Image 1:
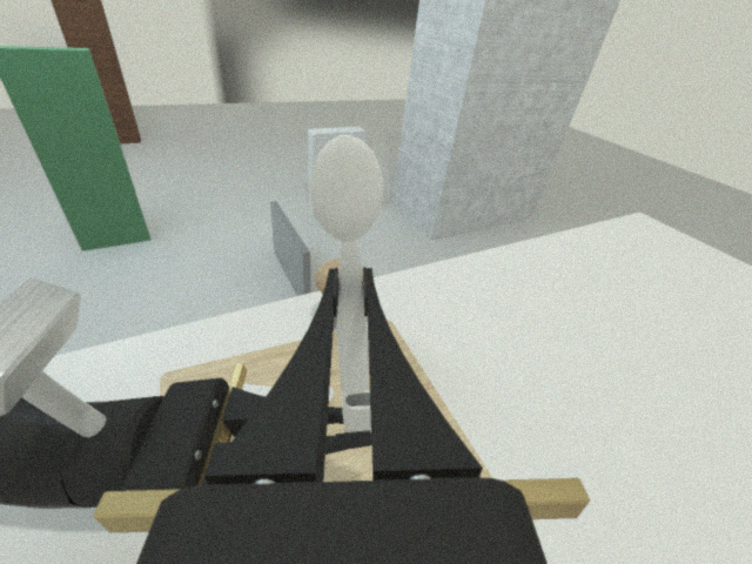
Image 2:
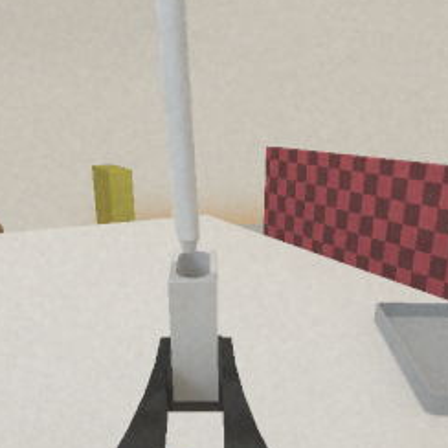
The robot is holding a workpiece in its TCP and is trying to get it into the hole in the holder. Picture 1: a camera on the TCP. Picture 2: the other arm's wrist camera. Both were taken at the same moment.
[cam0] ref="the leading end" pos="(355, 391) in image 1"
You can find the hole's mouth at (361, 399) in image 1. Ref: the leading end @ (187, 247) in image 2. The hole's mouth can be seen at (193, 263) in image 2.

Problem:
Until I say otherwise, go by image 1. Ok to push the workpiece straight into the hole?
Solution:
No. Tilt the workpiece's back end 2° left and 2° to the near side, pivoting on its leading end. Turn it 8° clockwise, as seen from its back end. Shift the workpiece 4 mm right and 2 mm to the near side. Then slide it straight in.
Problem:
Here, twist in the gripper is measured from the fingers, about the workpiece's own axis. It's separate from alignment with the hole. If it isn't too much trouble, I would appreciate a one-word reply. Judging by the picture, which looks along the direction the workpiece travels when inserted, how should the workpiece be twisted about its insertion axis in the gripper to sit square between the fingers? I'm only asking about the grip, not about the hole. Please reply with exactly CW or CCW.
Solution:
CW
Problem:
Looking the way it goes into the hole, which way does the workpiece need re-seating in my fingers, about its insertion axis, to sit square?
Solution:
Clockwise
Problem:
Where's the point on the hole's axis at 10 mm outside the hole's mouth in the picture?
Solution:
(361, 388)
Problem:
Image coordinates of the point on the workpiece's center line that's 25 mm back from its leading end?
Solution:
(353, 361)
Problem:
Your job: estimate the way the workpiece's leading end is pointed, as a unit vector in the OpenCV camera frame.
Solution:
[0.00, 0.80, 0.59]
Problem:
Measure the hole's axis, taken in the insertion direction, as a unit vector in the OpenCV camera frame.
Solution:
[0.04, 0.78, 0.63]
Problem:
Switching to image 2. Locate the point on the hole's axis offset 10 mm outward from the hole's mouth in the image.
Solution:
(192, 226)
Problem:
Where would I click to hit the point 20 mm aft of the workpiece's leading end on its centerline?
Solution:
(181, 163)
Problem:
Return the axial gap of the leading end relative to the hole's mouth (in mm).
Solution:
6
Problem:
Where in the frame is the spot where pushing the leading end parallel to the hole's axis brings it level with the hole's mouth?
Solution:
(188, 269)
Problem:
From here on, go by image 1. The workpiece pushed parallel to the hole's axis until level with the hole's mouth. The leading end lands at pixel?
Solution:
(355, 397)
